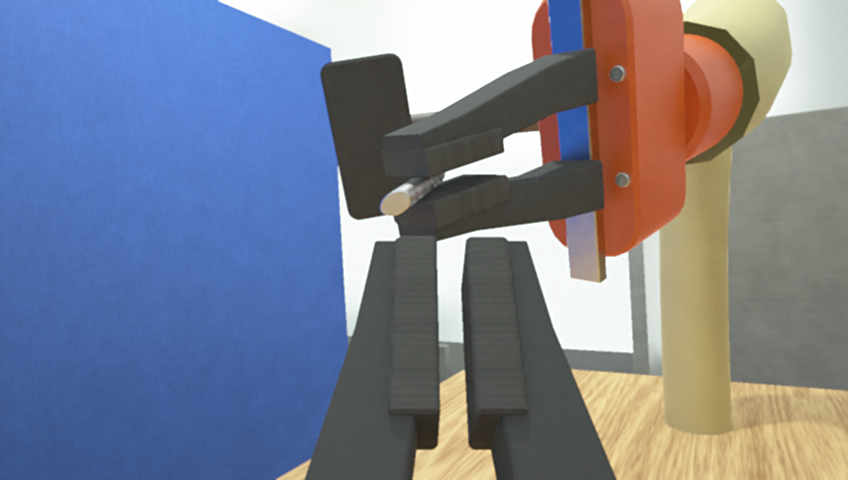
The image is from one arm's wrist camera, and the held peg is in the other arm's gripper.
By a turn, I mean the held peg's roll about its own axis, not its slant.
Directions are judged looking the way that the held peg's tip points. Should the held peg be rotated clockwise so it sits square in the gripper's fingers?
No

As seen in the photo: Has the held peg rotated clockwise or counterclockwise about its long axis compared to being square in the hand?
Counterclockwise
